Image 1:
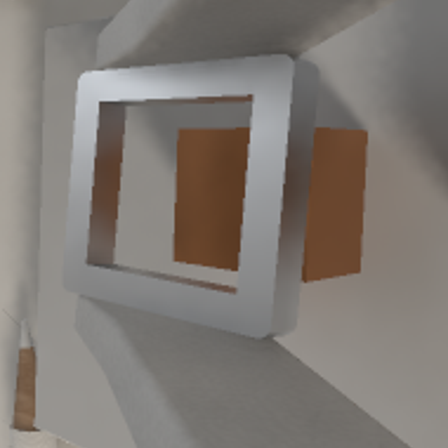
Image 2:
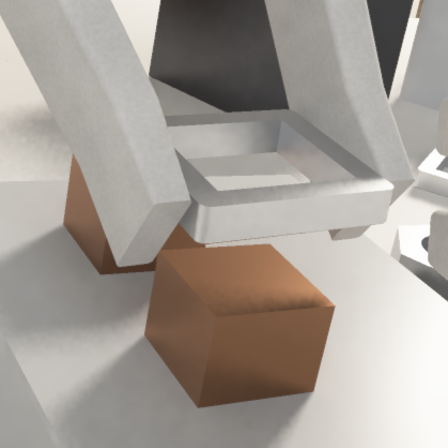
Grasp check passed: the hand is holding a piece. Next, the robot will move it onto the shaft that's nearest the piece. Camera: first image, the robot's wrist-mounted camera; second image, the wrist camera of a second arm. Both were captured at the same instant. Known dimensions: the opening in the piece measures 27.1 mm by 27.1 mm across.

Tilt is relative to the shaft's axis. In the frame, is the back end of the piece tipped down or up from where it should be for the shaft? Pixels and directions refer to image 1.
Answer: up
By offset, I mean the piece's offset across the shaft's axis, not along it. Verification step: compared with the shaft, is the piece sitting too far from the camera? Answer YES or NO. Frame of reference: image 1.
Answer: NO
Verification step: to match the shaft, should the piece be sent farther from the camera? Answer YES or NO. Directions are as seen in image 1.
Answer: YES
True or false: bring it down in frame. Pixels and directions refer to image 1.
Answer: True
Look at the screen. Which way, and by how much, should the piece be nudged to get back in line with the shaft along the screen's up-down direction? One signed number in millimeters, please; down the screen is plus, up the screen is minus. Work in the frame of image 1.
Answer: +2 mm
